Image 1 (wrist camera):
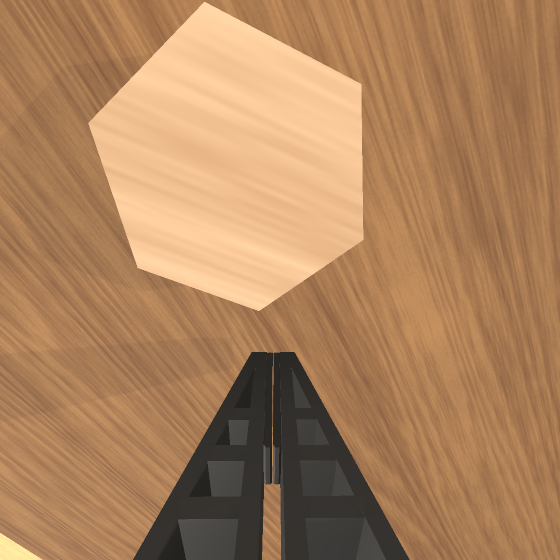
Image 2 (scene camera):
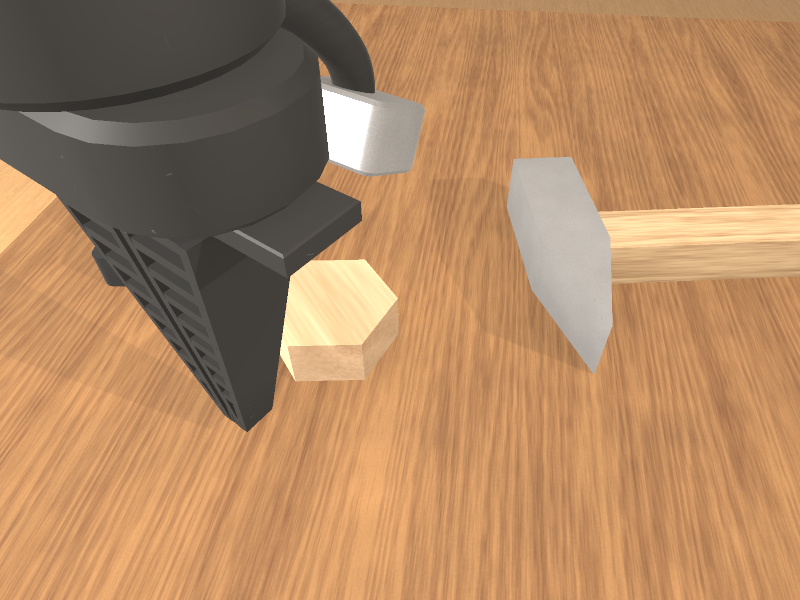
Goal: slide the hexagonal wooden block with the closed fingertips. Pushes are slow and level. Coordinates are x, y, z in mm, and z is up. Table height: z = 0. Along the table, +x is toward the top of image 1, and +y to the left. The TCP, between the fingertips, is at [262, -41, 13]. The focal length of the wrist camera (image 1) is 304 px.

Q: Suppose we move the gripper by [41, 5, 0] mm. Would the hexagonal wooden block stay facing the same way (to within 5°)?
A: Yes

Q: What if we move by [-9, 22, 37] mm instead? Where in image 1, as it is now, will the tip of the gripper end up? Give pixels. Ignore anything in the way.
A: [169, 523]

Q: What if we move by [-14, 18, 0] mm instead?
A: [218, 402]

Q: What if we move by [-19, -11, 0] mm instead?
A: [307, 412]
